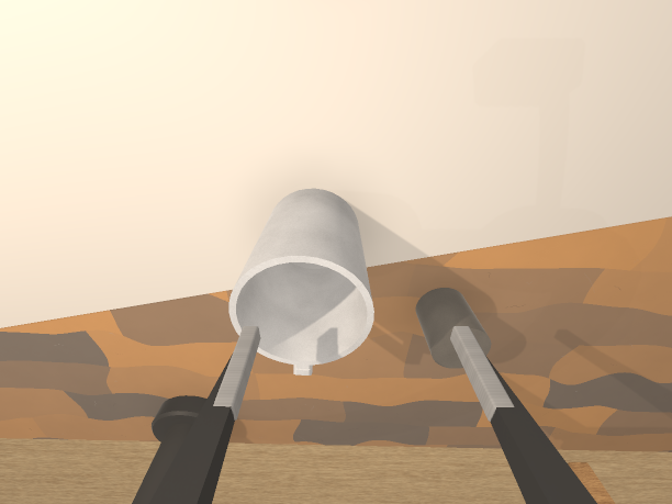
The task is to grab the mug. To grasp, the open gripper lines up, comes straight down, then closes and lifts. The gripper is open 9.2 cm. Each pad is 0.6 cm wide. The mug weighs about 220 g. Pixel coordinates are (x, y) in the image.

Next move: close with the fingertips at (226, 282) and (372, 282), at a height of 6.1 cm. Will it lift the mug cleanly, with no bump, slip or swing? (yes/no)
yes
